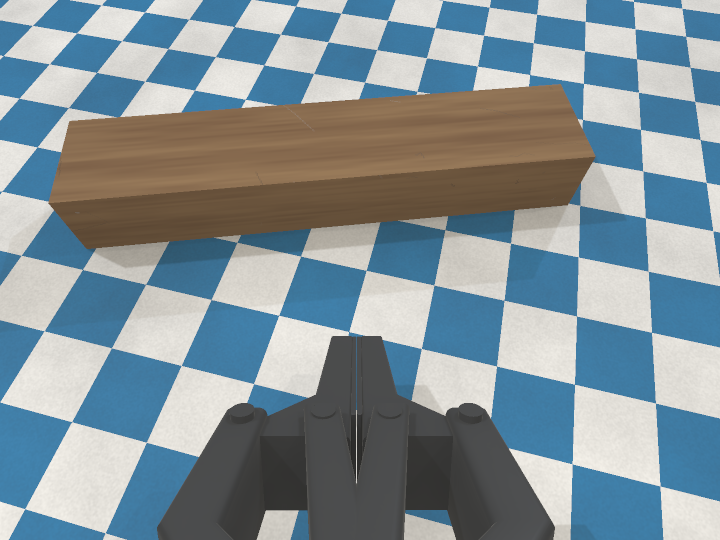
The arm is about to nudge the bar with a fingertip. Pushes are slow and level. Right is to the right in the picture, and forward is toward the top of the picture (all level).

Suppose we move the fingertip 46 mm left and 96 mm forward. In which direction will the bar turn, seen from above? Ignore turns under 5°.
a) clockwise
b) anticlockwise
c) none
a

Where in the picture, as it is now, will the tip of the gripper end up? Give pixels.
(231, 112)

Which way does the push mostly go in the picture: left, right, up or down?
up
